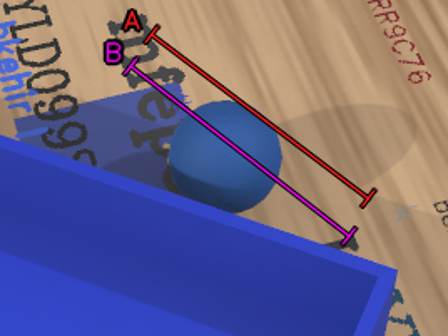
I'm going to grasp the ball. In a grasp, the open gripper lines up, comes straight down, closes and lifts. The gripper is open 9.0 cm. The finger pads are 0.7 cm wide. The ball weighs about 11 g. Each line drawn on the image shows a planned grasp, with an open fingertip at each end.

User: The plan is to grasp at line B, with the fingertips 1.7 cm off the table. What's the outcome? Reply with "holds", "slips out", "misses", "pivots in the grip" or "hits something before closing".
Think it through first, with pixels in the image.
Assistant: Open fingertips: (130, 66) and (349, 236)
Way in: clear.
The fingers overlap it by 1.6 cm from their tips.
Width at the pads: 3.2 cm
Once gripped, the pads press on it about 10° from head-on.
Weight: about 11 g
Center of mass: (225, 157), 0.4 cm horizontally from the middle of where it's gripped
The pads can hold that.
Answer: holds
